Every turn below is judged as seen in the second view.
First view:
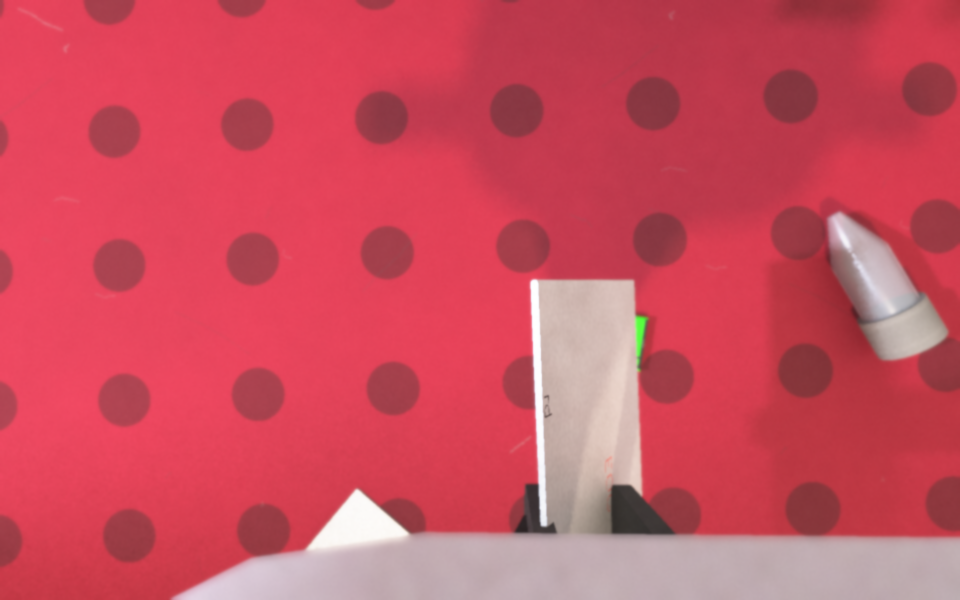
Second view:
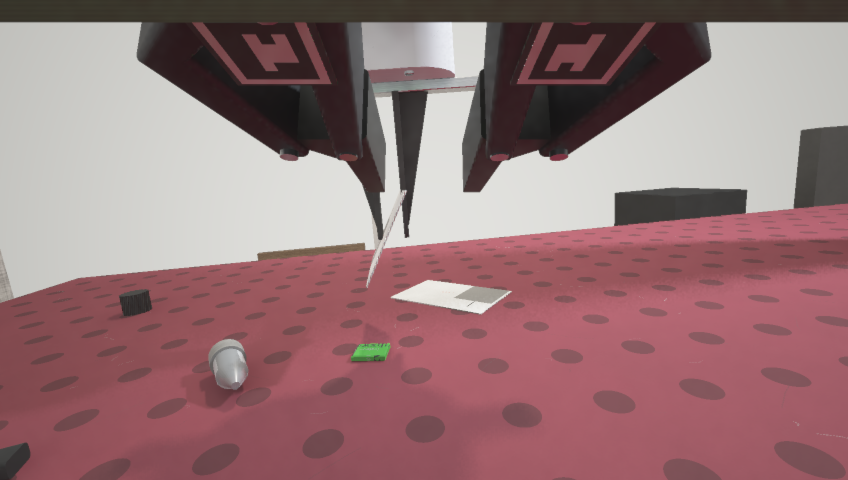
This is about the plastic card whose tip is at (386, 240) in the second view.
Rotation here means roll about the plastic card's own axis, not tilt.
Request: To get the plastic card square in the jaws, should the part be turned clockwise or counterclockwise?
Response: Counterclockwise
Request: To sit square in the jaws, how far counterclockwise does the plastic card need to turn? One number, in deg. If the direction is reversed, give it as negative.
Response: 27
